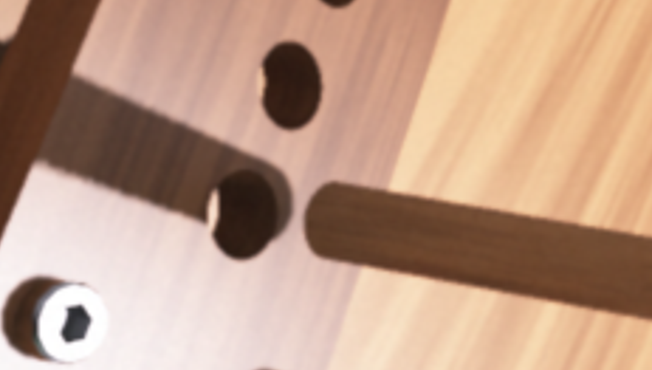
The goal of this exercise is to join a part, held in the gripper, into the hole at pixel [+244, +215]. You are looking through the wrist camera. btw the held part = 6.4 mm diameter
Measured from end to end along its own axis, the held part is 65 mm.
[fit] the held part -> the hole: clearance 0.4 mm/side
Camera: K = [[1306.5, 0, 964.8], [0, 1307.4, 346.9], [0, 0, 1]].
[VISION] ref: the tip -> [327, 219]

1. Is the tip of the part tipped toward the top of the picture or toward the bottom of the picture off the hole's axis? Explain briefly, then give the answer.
Tip at [327, 219]
20 mm back along its center line: [553, 260]
If it were straight, that would be at [551, 248]
The difference has a component of 12.6 px toward the bottom of the picture
At about 12.91 px/mm, that's 12.6 / 12.91 = 1.0 mm
Its tail end leans asin(1.0 / 20) = 3° that way, so its tip points toward the top of the picture
Answer: up
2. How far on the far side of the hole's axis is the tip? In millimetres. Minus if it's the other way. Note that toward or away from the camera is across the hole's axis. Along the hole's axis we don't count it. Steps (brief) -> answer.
Tip at [327, 219], hole at [244, 215]
Gap along the axis ≈ 3.5 mm
Pushed straight in, it lands at [289, 215]
Its miss has a component of 45.0 px to the far side
Scale that way ≈ 9.32 px/mm
Offset = 45.0 / 9.32 = 4.8 mm
Answer: +4.8
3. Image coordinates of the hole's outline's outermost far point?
[277, 219]
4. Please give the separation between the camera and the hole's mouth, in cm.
11.6 cm
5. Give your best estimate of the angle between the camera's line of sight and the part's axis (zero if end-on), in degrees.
53°
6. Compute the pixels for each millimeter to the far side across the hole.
9.8
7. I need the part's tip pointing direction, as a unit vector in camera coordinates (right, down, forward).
[-0.97, -0.18, 0.18]
